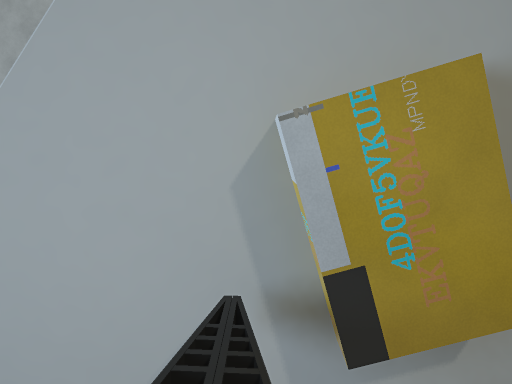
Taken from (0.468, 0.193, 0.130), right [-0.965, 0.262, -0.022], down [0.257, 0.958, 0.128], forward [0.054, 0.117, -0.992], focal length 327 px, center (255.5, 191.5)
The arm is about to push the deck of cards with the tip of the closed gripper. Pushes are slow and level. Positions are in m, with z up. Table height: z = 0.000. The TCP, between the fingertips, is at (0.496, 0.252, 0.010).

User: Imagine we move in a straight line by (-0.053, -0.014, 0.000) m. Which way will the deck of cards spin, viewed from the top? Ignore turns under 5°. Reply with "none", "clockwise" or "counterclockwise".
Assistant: none

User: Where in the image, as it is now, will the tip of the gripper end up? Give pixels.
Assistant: (357, 246)

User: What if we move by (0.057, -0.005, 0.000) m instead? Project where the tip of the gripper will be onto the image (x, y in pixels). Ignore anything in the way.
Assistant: (91, 337)
